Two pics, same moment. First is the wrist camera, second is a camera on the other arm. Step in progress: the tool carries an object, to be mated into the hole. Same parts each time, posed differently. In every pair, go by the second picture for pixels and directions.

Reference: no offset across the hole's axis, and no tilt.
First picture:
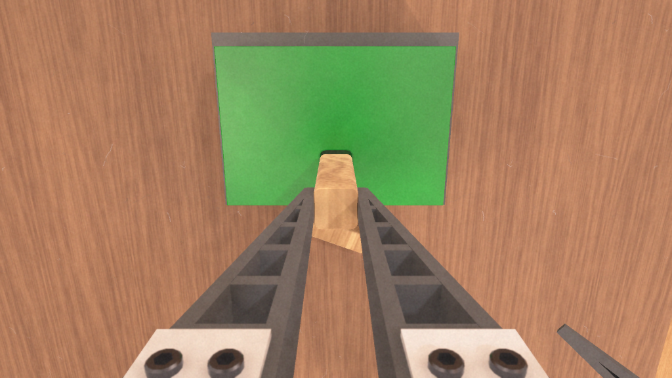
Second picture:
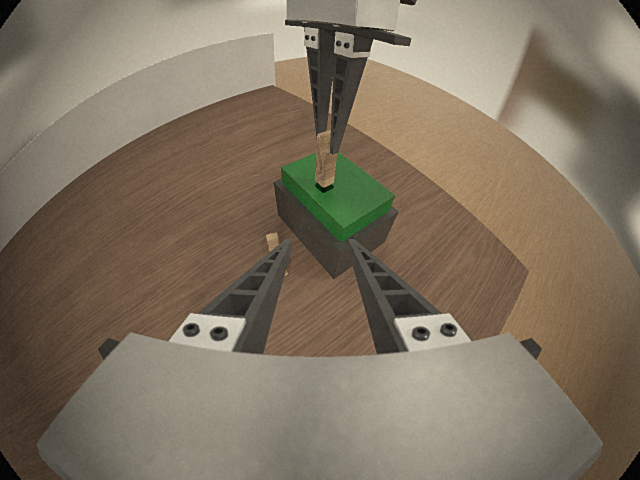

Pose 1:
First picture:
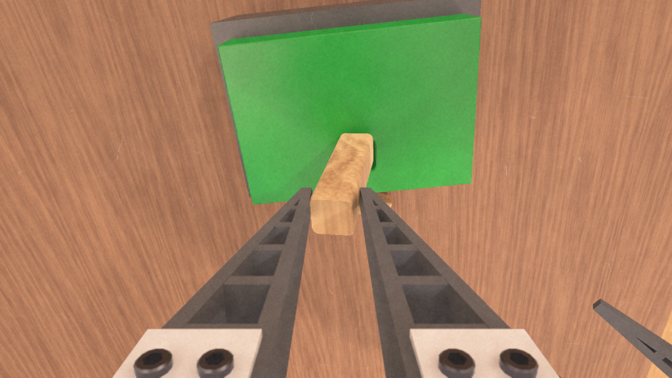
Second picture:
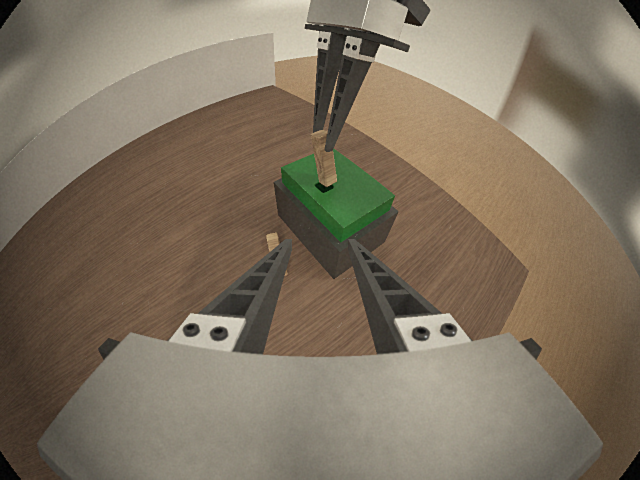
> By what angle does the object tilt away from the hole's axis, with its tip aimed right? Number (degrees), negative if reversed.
11

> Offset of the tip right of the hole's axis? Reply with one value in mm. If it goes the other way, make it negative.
4

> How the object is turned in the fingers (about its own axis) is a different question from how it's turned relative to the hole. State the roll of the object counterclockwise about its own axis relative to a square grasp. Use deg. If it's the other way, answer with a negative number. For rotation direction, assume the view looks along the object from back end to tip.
4

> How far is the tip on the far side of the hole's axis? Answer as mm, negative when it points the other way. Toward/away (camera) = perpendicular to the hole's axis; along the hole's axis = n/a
4

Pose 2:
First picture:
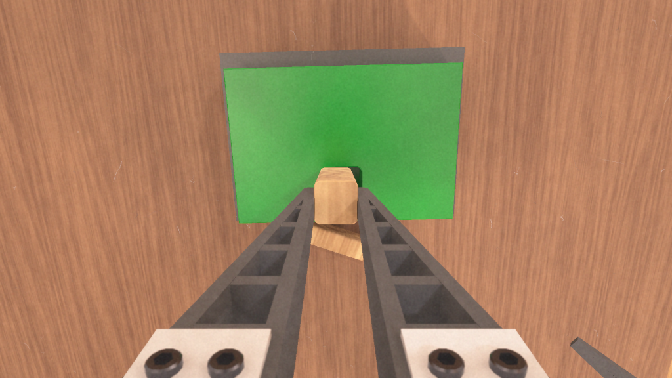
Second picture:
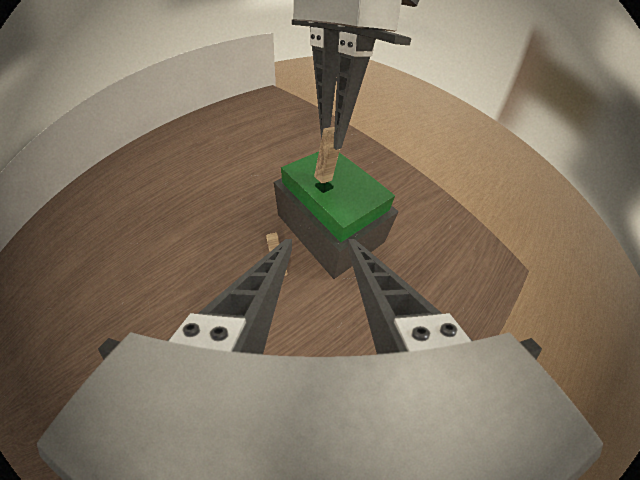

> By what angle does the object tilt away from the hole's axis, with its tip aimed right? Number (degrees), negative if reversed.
-7

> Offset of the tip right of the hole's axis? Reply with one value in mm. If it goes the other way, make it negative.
-2

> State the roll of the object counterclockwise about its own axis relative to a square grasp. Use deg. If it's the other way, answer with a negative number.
0

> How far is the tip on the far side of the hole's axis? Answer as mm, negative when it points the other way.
5

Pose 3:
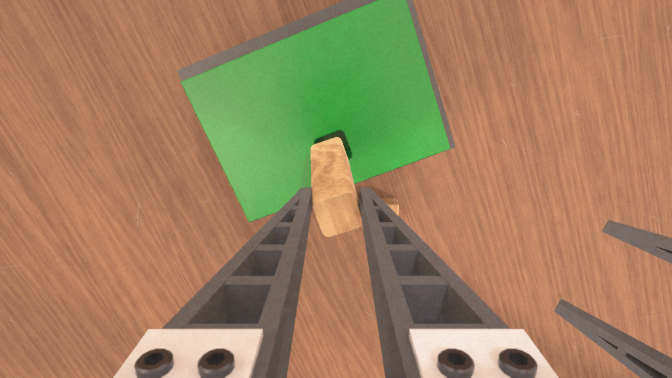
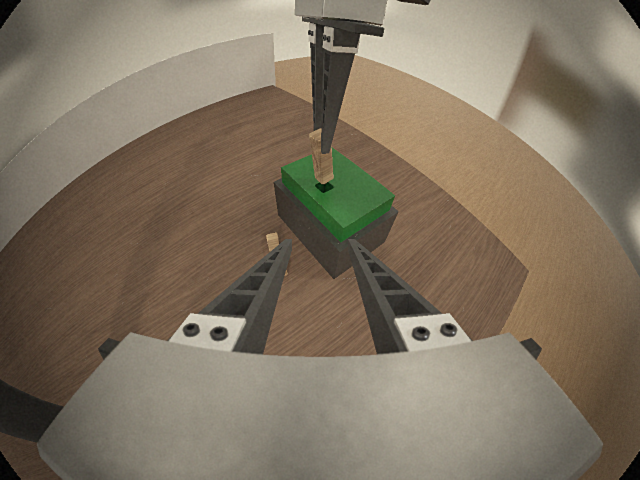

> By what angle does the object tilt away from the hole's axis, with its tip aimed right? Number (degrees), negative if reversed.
7

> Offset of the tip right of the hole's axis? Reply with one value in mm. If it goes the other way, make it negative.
-1

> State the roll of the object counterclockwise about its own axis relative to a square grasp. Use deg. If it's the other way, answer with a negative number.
18

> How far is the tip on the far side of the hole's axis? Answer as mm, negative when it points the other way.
2
